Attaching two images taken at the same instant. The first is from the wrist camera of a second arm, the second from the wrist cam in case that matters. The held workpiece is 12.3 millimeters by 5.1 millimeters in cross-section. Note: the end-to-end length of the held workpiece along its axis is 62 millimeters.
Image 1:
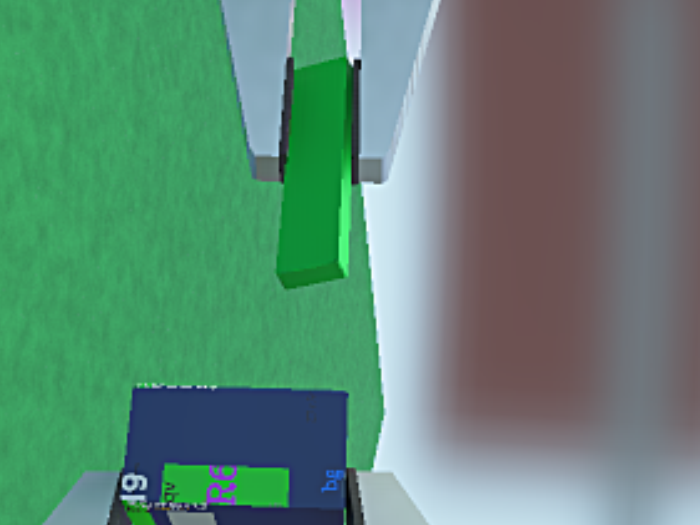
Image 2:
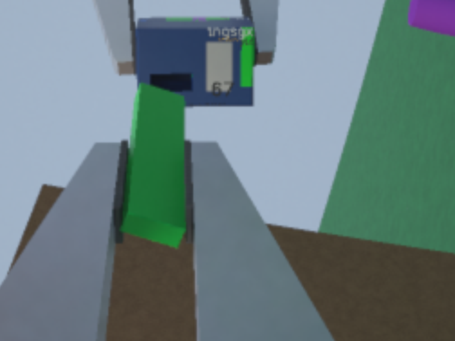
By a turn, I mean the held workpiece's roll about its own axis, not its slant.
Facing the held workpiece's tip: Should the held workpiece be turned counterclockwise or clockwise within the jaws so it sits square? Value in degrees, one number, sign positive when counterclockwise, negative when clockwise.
-20
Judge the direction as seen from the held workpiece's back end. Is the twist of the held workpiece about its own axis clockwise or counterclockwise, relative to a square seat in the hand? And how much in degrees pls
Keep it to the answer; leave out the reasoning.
20° clockwise
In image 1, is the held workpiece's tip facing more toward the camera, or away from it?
Toward
